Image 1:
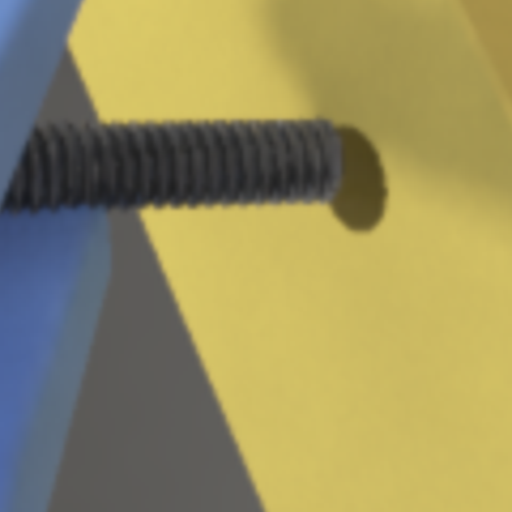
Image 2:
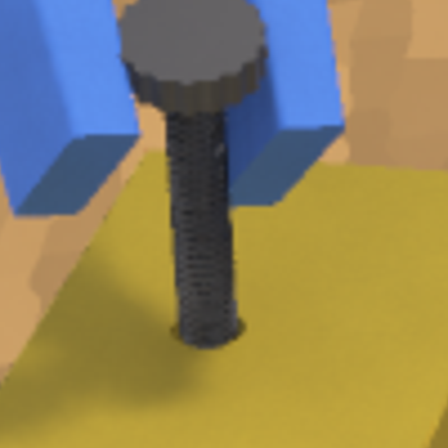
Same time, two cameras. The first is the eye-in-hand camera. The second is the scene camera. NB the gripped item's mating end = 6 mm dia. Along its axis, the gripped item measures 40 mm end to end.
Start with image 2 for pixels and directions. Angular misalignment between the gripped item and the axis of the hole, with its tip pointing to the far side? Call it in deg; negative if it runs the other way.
16
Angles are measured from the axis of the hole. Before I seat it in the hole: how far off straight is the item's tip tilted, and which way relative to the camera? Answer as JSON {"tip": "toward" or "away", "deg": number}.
{"tip": "away", "deg": 16}
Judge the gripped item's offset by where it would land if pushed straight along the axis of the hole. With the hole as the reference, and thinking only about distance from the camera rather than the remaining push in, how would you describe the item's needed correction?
Further from the camera
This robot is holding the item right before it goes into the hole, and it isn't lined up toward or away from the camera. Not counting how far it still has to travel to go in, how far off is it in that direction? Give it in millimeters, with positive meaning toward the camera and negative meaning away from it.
+2 mm
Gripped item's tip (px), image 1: (326, 160)
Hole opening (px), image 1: (352, 178)
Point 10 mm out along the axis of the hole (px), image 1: (233, 214)
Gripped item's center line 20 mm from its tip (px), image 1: (43, 167)
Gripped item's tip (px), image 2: (208, 330)
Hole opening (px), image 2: (208, 328)
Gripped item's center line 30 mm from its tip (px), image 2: (194, 110)
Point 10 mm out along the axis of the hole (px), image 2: (202, 241)
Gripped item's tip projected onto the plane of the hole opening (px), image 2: (208, 338)
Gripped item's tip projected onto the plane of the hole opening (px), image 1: (337, 158)
